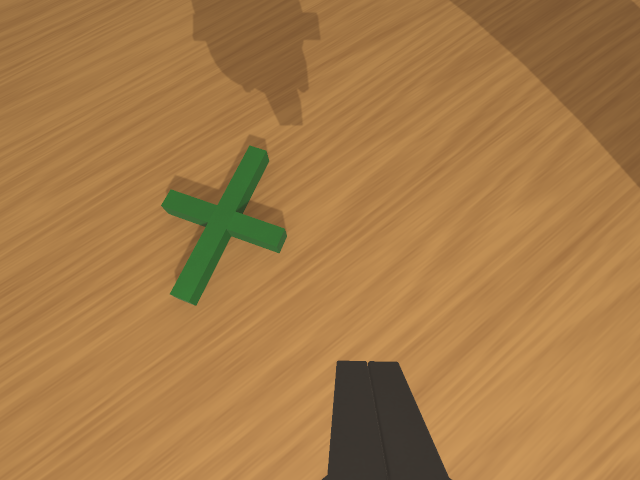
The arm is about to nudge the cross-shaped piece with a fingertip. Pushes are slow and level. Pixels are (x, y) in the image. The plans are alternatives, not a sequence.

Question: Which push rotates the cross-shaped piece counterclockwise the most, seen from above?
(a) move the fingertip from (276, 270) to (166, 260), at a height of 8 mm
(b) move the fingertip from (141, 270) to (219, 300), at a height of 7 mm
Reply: (b)

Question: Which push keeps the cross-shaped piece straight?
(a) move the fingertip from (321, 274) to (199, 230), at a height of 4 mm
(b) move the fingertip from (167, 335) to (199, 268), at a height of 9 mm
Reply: (b)

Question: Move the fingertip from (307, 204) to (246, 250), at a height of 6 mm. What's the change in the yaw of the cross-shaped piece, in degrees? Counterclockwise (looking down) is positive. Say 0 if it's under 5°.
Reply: -36

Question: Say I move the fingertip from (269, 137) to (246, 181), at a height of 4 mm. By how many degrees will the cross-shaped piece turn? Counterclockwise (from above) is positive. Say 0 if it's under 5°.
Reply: 0

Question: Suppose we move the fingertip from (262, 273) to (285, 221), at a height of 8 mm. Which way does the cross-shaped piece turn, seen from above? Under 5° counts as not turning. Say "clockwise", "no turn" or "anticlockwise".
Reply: anticlockwise

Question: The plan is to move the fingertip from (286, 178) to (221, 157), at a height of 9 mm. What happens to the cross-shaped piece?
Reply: It slides, and turns counterclockwise by about 35° (seen from above).

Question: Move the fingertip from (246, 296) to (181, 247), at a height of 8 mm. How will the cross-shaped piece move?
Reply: It slides, and turns clockwise by about 30° (seen from above).

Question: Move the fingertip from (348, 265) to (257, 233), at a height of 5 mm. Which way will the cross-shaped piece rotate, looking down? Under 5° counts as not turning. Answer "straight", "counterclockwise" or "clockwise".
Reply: straight

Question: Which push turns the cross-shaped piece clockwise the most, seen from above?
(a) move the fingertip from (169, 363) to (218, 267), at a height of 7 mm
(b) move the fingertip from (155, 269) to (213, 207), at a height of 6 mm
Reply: (b)
